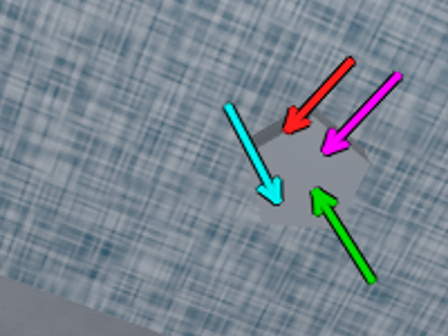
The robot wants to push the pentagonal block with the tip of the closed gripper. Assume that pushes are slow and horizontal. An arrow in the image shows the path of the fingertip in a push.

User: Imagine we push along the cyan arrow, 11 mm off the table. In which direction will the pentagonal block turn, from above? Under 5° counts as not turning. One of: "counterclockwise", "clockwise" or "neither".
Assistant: counterclockwise
